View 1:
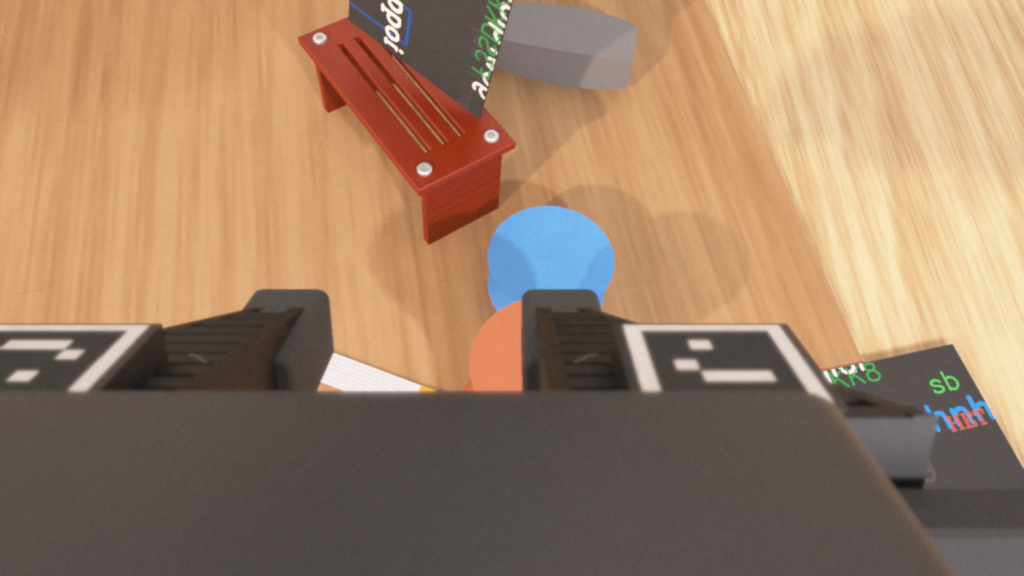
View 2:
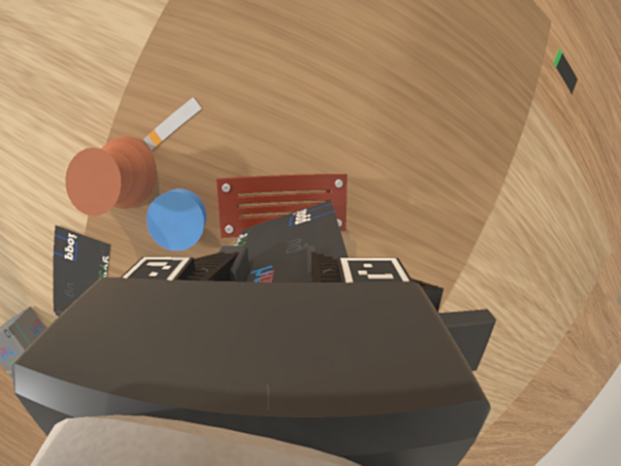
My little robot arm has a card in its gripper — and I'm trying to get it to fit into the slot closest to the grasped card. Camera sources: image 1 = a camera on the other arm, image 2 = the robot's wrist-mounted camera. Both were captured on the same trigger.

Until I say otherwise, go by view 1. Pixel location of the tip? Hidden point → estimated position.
x=413, y=68
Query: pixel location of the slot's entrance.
x=415, y=79
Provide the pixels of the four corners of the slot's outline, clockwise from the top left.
x=370, y=31, x=375, y=29, x=463, y=131, x=458, y=134
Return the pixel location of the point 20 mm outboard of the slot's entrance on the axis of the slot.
x=412, y=31
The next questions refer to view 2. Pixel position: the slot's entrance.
x=285, y=214
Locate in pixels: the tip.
x=286, y=215
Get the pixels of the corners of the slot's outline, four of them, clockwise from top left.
x=239, y=215, x=330, y=210, x=329, y=213, x=239, y=218
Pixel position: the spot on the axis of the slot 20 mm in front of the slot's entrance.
x=289, y=222
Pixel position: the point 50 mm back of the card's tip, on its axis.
x=278, y=249
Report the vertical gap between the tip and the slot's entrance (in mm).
5.1 mm
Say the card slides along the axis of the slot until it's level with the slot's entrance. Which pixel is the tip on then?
x=285, y=213
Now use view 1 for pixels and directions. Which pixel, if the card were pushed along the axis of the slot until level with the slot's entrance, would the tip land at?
x=414, y=80
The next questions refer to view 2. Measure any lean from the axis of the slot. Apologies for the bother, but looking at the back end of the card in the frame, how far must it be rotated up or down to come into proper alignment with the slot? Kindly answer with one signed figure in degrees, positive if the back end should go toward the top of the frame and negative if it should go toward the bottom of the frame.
+3°
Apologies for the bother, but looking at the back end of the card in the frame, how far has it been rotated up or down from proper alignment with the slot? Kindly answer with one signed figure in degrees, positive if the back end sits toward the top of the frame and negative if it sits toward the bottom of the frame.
-3°
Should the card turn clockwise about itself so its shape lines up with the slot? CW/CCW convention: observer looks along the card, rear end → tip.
Yes
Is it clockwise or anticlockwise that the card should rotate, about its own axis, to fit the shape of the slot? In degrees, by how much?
Clockwise, 19 degrees
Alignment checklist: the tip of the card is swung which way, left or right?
right
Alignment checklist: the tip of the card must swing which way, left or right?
left
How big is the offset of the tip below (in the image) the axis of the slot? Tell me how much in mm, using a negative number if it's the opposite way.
-0.3
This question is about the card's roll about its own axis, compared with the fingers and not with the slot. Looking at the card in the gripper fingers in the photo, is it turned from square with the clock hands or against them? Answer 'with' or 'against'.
against
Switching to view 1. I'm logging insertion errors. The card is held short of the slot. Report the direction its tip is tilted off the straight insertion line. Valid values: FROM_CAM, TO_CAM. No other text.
FROM_CAM
